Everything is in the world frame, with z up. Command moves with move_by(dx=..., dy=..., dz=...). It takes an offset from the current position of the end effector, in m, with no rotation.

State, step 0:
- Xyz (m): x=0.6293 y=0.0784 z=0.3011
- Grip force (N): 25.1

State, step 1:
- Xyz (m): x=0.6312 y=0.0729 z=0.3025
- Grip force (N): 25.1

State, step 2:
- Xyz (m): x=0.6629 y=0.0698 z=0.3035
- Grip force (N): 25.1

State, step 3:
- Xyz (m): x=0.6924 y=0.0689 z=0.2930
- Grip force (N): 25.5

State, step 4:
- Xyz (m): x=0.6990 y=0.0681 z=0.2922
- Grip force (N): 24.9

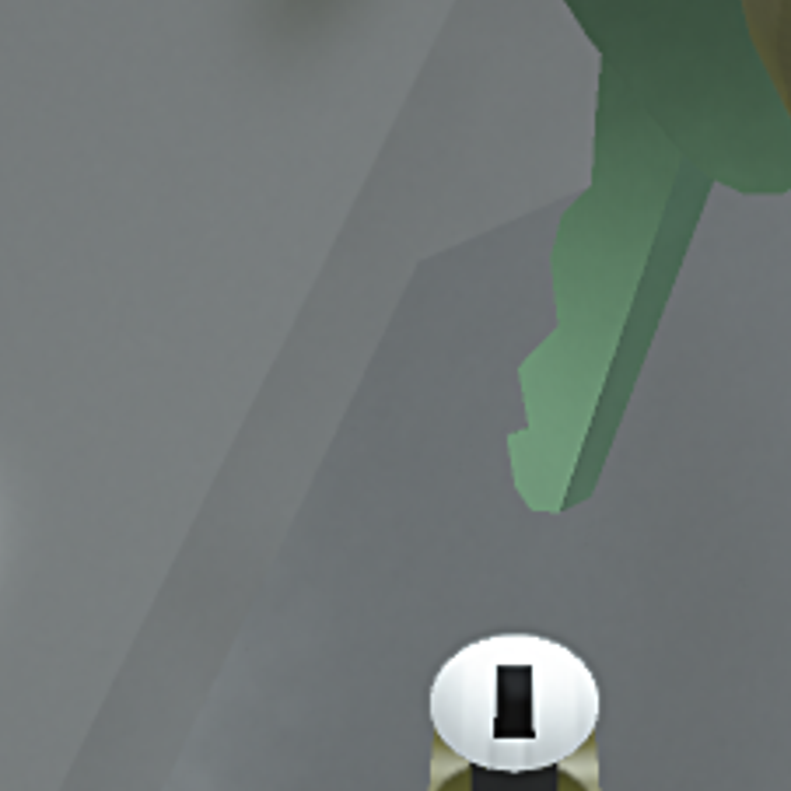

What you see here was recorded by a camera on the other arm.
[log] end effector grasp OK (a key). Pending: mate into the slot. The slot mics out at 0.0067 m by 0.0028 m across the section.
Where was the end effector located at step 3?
x=0.6924 y=0.0689 z=0.2930

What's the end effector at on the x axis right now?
0.6990 m
